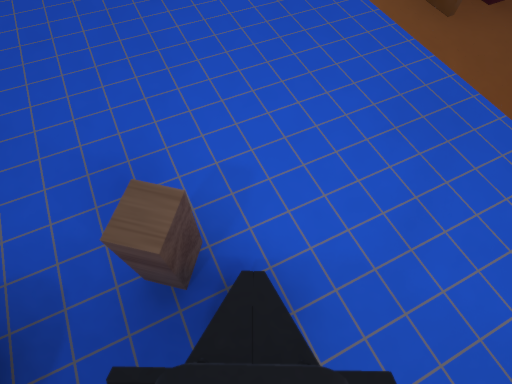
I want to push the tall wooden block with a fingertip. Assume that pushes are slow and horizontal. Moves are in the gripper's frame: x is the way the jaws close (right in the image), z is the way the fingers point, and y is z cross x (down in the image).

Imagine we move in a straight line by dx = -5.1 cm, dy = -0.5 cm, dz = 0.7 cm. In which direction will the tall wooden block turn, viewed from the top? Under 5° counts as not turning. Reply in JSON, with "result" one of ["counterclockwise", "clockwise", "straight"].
{"result": "clockwise"}

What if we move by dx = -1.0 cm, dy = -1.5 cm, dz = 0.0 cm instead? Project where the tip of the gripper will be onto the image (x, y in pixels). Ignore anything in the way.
(236, 253)
